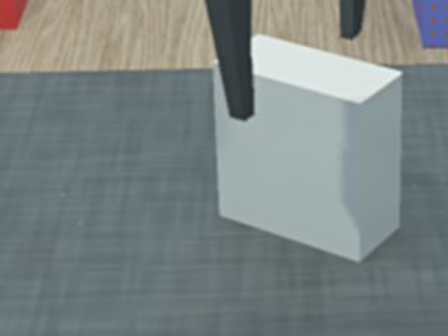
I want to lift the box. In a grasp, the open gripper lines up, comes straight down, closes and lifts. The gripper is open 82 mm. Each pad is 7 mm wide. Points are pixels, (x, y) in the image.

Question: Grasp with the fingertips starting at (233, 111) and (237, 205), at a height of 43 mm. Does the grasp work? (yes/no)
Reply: no
